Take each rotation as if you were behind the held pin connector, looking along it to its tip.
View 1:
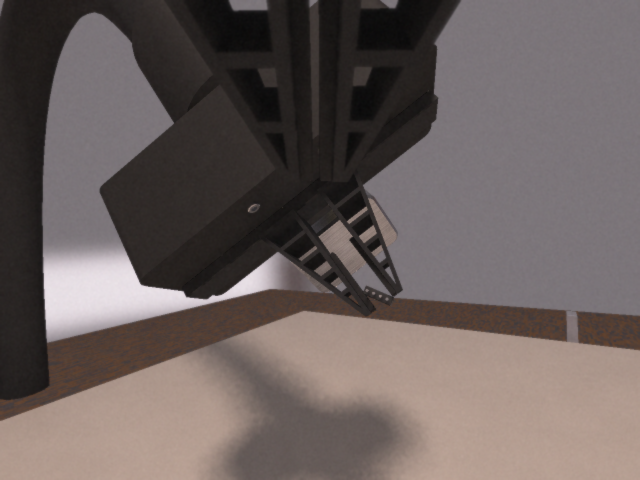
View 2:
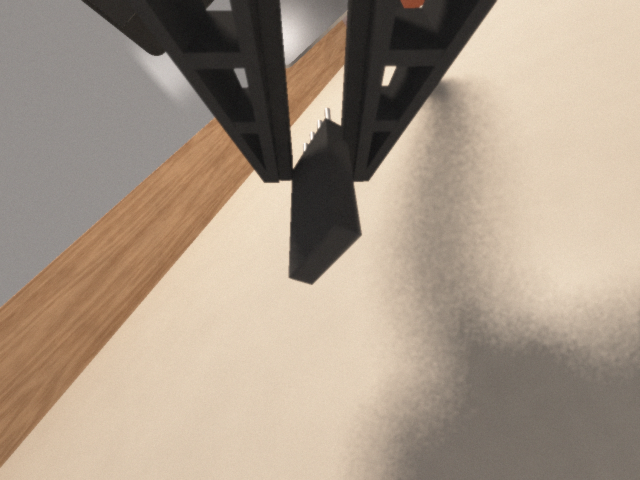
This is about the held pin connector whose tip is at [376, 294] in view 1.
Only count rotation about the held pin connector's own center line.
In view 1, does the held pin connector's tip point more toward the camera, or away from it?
toward

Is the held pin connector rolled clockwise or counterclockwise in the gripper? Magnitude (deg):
30° clockwise

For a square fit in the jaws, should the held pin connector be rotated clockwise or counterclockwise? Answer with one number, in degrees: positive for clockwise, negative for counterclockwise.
-30
